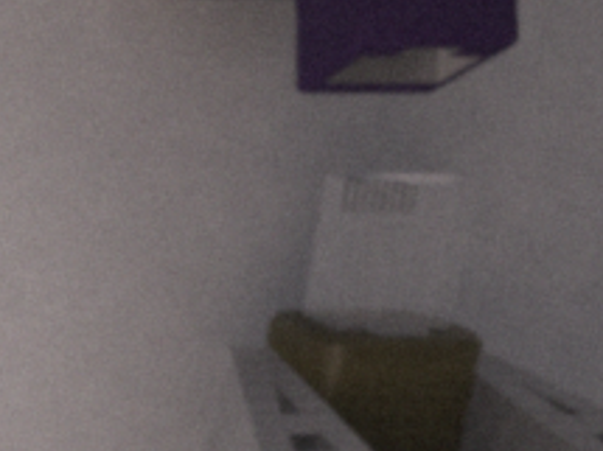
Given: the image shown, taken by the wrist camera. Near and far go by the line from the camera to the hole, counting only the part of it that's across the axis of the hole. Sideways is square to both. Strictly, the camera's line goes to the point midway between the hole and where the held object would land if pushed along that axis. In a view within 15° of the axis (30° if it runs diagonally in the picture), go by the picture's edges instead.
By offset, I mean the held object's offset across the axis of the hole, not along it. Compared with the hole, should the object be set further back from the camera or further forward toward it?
Further back
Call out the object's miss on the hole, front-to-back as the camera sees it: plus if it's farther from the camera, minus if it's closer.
-2.6 mm
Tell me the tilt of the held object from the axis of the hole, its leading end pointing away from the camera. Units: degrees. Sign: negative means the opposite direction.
-19
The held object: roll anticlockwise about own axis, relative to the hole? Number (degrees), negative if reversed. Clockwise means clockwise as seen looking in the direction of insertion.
0
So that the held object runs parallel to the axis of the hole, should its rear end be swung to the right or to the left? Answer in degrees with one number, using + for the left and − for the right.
-11
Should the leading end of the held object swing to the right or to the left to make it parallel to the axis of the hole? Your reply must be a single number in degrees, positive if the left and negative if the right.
11
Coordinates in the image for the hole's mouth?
(400, 70)
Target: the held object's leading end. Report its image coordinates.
(401, 176)
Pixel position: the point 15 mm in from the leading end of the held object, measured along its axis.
(373, 323)
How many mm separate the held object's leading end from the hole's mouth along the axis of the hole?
11.5 mm
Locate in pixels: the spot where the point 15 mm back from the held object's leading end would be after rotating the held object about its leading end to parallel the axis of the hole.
(404, 327)
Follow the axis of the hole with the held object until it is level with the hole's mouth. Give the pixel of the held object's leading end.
(399, 62)
